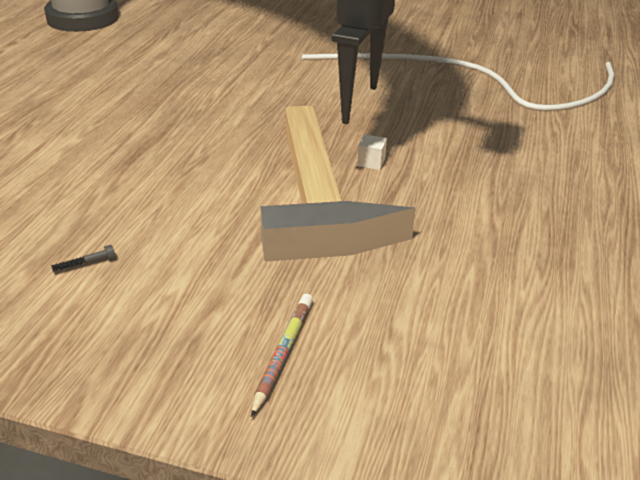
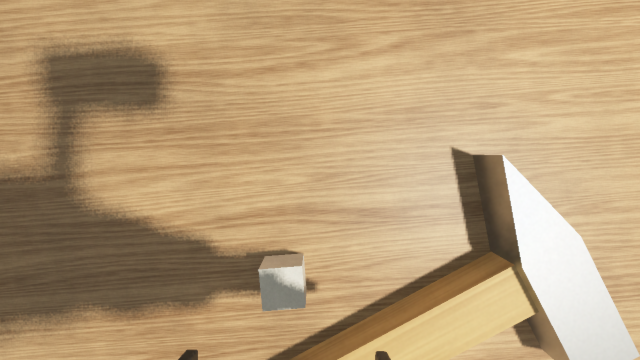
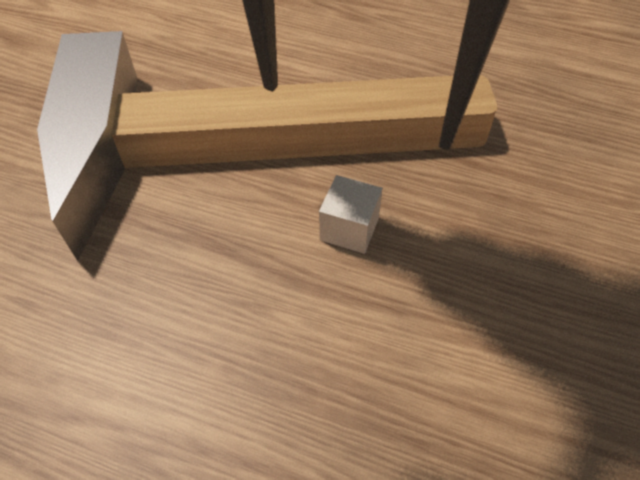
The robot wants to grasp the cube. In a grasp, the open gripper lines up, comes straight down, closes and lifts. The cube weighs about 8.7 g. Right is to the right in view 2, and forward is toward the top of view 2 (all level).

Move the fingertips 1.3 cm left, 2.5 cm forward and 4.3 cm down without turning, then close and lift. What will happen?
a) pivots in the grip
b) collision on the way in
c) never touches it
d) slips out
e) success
d
